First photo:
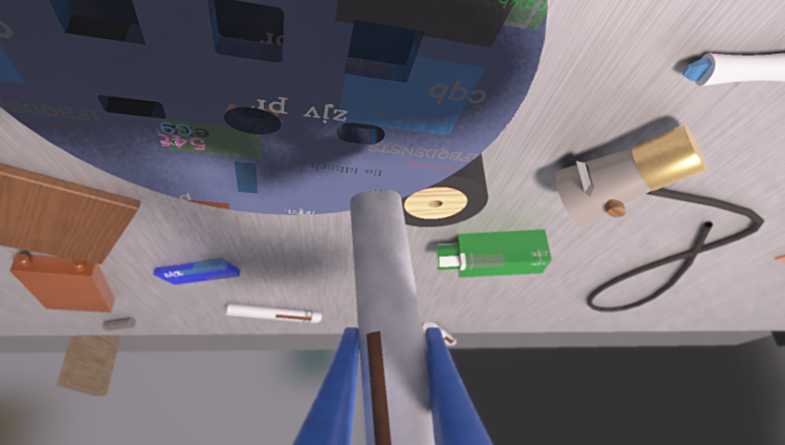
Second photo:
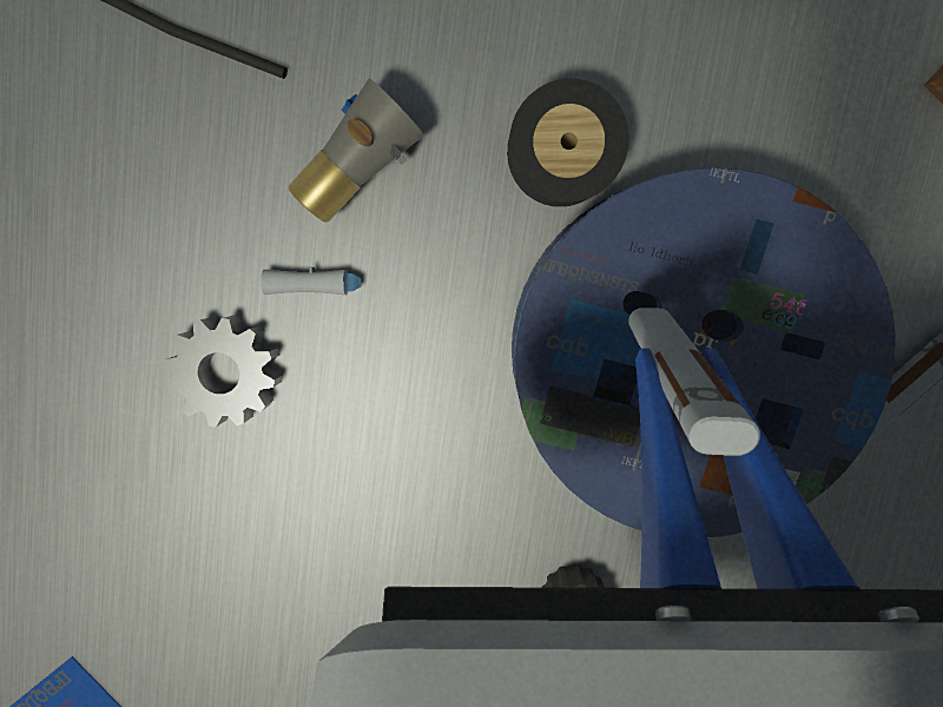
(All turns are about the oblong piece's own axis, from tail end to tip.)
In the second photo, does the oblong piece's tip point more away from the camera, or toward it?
away
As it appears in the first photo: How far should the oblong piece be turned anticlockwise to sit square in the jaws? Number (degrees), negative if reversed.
-1
